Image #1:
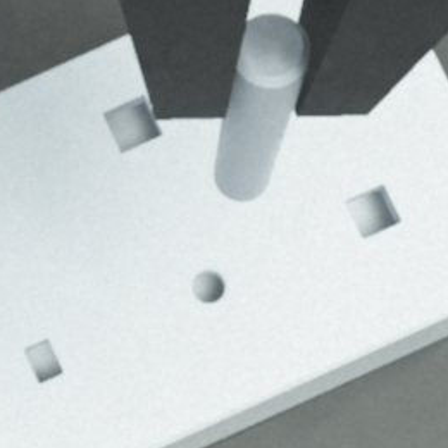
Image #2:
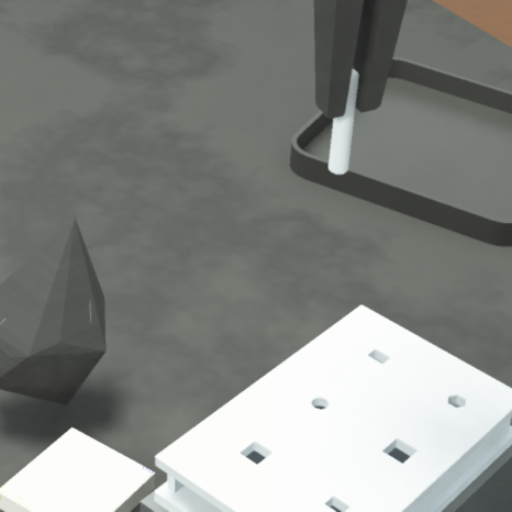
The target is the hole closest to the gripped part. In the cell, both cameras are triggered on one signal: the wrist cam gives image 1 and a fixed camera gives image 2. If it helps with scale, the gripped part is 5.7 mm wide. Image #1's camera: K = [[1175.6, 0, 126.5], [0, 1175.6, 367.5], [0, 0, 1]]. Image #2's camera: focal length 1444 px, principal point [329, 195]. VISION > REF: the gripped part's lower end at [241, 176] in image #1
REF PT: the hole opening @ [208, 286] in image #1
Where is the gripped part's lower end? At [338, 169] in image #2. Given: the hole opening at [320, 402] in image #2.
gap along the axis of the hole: 87 mm
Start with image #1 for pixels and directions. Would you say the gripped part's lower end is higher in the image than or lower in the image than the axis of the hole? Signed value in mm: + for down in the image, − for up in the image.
4
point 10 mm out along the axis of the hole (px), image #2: [322, 378]
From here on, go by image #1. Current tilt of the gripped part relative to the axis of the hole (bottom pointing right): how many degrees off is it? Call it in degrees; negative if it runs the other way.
0
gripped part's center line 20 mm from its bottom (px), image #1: [257, 107]
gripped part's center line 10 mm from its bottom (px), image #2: [341, 140]
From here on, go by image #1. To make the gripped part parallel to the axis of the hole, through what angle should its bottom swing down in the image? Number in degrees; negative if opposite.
-1
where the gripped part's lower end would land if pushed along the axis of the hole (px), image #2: [314, 395]
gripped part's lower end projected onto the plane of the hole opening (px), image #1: [209, 307]
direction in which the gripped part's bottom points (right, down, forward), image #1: [0.03, 0.12, 0.99]
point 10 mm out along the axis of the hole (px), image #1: [210, 276]
